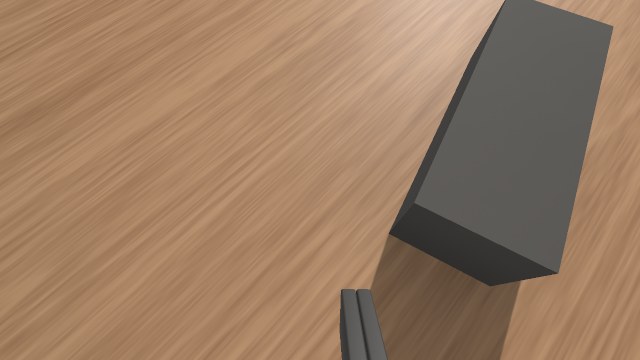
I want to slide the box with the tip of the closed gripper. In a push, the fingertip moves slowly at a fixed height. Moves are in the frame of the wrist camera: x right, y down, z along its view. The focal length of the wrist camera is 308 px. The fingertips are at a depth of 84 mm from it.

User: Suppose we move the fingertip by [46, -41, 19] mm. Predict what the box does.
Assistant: It slides along with almost no turn.

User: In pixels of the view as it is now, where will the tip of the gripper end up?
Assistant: [486, 162]

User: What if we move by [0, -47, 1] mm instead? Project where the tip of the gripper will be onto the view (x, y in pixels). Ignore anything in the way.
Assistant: [354, 135]

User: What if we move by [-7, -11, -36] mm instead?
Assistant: [336, 338]

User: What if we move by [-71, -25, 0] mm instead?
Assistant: [92, 215]

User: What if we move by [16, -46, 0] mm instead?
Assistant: [411, 141]
